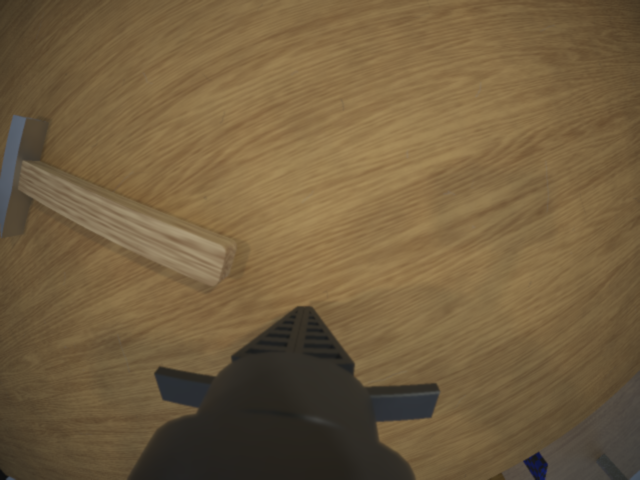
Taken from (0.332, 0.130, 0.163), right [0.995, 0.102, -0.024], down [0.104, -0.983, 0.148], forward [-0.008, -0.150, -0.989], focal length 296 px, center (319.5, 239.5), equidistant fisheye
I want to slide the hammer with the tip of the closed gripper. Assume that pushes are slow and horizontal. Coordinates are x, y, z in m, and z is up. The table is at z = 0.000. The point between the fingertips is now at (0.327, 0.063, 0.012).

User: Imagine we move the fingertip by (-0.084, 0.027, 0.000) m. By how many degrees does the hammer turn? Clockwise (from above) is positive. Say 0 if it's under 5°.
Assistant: 0
